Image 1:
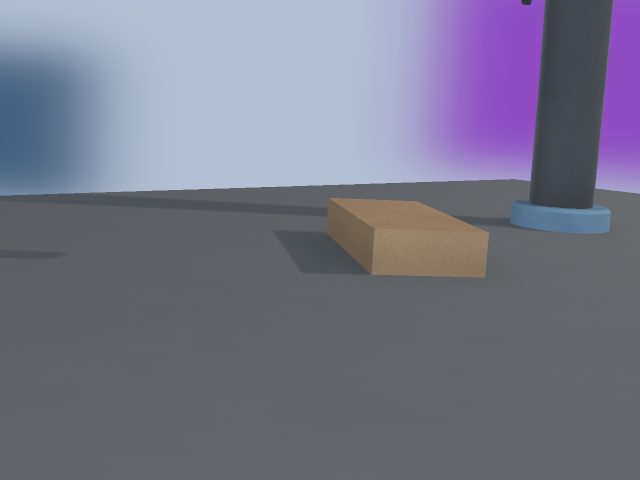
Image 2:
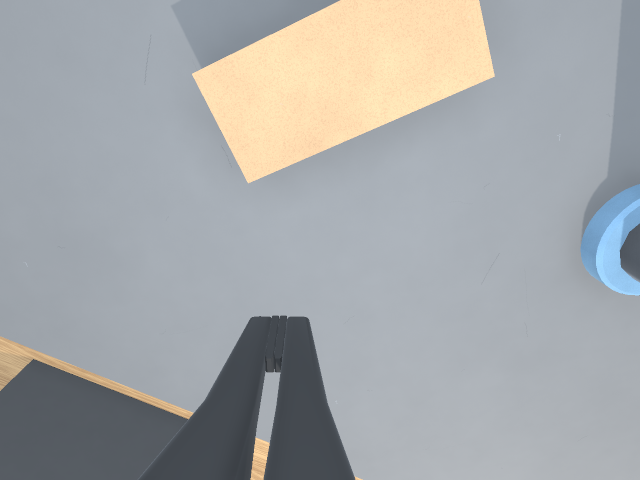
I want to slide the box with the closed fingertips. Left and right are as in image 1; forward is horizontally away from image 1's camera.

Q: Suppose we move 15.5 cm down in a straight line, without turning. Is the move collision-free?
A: Yes.
